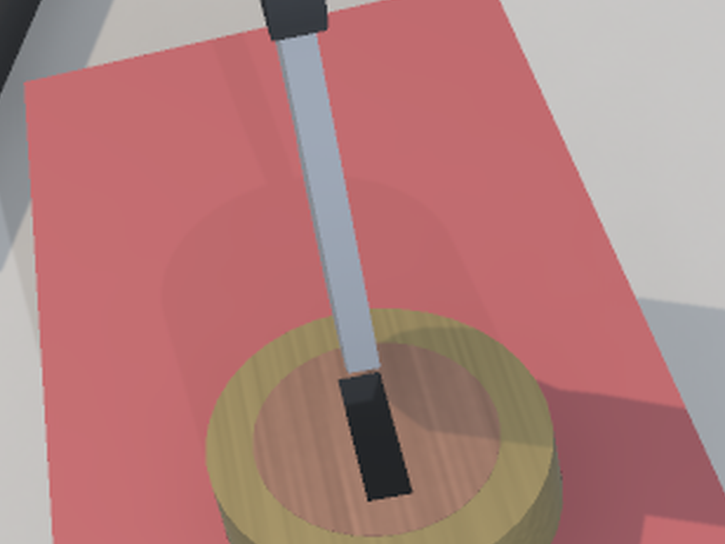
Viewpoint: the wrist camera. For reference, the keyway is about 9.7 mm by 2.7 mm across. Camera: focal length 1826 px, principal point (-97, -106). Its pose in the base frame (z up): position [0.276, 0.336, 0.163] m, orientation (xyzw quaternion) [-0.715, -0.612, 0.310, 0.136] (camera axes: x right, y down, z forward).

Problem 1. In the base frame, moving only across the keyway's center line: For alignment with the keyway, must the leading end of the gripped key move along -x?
No
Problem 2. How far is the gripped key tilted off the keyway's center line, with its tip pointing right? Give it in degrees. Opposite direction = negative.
-2
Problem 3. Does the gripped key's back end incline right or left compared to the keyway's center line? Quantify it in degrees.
2° right
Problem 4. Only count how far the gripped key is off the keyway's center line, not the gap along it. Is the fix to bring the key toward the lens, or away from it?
Toward the lens, 5.7 mm.
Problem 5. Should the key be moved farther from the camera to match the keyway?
No
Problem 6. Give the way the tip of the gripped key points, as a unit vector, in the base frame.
[0.37, -0.02, -0.93]
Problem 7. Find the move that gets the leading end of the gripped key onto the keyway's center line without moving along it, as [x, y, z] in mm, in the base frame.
[5.3, -0.1, 2.1]
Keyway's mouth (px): (374, 434)
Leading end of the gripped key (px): (357, 351)
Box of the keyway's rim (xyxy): [337, 371, 413, 502]
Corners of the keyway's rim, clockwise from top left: (337, 379), (379, 371), (413, 493), (367, 502)
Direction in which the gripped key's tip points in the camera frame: [0.26, 0.83, 0.49]
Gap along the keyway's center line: 1.2 mm
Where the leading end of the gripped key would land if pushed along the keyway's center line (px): (360, 365)
